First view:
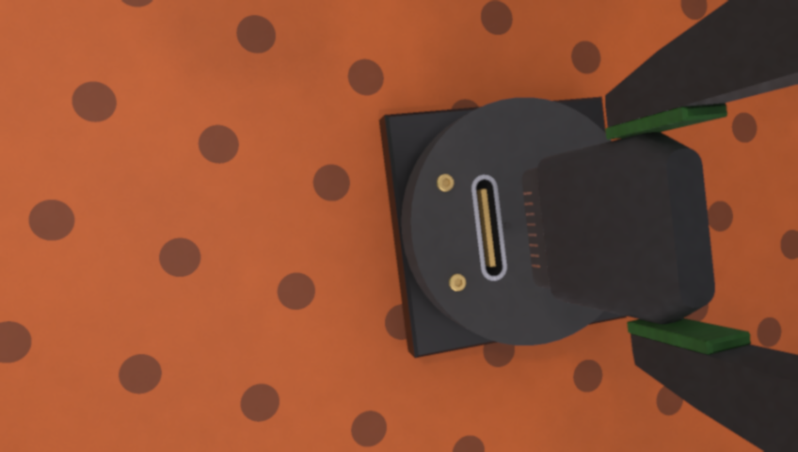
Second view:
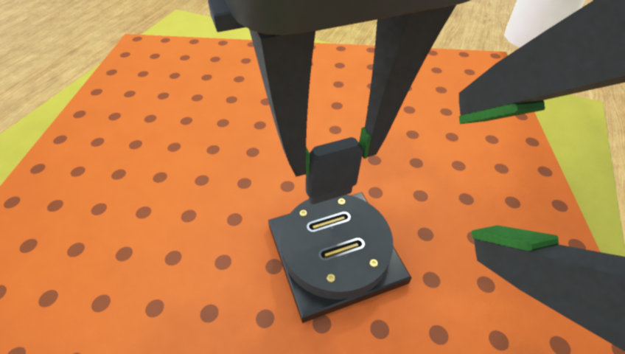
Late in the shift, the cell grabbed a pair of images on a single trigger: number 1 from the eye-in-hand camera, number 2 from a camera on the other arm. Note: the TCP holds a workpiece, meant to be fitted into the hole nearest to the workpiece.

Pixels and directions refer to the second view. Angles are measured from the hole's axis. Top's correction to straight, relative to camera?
3° away from the camera.
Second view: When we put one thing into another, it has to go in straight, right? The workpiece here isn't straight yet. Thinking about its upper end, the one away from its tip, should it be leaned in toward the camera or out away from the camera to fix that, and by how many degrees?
Out away from the camera, 3 degrees.
